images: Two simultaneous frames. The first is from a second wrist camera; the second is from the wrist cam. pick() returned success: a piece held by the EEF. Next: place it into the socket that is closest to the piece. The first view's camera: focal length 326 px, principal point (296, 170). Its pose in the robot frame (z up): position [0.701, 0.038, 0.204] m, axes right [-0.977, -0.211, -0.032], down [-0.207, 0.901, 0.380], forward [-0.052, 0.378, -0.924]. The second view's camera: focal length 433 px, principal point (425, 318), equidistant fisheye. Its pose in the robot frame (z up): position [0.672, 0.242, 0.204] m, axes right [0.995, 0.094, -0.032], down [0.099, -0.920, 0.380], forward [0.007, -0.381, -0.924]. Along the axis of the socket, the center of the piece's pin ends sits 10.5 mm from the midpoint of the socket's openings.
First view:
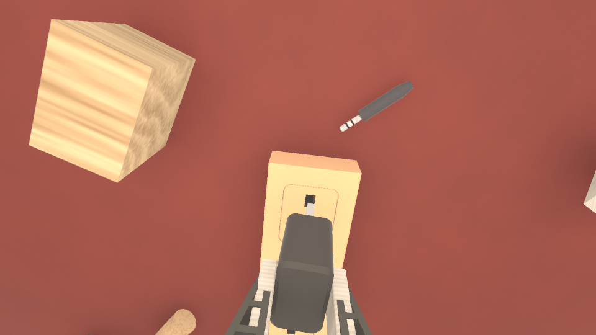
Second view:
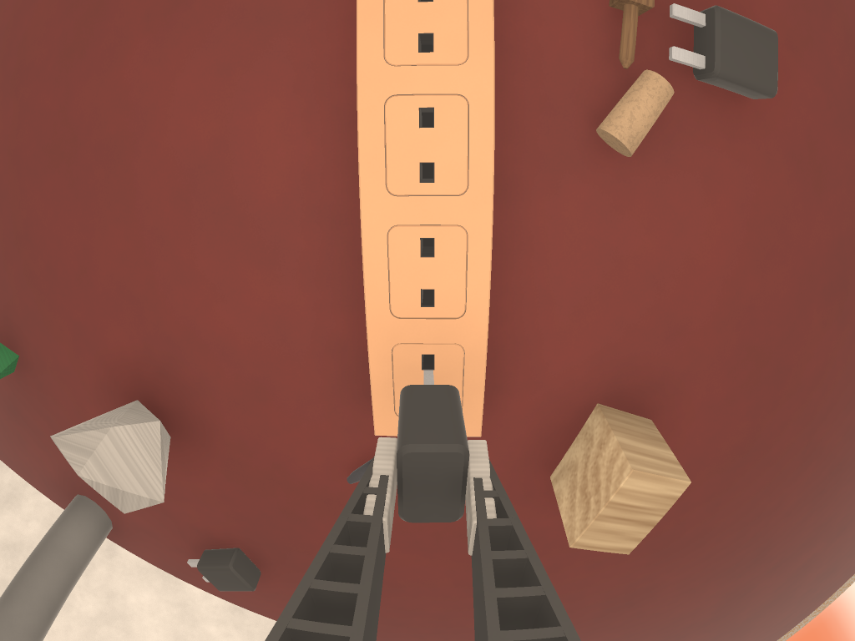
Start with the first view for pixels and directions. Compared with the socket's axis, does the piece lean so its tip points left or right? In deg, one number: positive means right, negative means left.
3.0
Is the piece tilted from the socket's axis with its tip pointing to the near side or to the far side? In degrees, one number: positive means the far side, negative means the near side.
-0.6
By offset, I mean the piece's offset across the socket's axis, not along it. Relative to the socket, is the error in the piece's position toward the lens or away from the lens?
Toward the lens
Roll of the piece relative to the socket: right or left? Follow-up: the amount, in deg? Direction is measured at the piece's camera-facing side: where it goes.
1.2° right
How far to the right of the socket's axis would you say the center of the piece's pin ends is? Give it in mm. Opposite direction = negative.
0
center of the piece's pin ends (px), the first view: (307, 224)
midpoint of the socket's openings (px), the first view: (307, 216)
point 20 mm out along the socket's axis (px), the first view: (307, 235)
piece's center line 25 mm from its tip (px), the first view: (305, 250)
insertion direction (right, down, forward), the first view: [0.03, -0.38, 0.92]
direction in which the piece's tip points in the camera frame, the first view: [0.08, -0.39, 0.92]
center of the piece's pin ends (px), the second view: (427, 397)
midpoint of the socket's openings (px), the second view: (428, 383)
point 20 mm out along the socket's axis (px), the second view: (427, 407)
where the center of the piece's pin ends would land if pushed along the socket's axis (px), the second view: (428, 385)
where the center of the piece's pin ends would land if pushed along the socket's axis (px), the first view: (307, 215)
